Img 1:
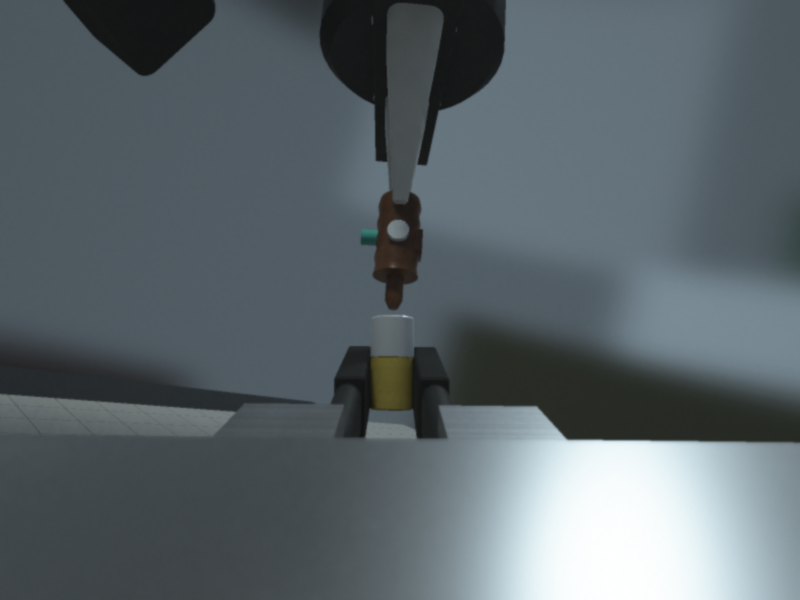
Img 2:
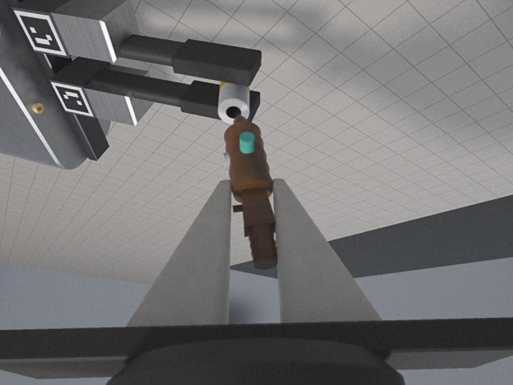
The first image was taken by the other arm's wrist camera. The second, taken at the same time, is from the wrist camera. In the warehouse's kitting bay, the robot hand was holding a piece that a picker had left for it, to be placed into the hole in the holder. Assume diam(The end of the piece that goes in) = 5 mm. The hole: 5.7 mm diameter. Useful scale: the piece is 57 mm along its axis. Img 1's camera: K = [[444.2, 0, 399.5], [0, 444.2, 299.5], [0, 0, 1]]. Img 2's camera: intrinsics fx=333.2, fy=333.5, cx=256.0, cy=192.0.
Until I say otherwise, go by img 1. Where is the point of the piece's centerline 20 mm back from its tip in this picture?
(397, 243)
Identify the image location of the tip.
(393, 308)
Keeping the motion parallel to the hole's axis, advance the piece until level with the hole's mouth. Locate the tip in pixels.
(392, 319)
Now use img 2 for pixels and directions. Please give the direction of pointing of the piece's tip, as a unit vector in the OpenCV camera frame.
[-0.15, -0.79, 0.59]
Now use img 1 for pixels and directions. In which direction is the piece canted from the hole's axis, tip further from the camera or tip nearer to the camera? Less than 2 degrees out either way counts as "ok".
Nearer
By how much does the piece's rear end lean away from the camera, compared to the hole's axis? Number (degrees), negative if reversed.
7.9
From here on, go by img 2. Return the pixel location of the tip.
(239, 117)
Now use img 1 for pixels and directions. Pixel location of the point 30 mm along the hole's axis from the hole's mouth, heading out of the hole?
(394, 212)
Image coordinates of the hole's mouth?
(392, 318)
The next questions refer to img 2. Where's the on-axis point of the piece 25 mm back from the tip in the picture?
(248, 170)
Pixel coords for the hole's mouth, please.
(233, 112)
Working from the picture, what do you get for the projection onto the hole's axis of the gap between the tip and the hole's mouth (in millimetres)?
2.9
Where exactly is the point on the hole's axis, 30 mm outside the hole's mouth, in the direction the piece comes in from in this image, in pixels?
(230, 172)
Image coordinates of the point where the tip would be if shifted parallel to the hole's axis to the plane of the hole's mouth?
(239, 112)
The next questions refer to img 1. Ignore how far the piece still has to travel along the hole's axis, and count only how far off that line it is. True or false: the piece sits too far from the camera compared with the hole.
True
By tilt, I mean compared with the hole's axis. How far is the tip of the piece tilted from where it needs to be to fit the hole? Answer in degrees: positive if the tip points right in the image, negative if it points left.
-2.9°
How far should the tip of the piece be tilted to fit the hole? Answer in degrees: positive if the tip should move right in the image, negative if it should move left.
+2.9°
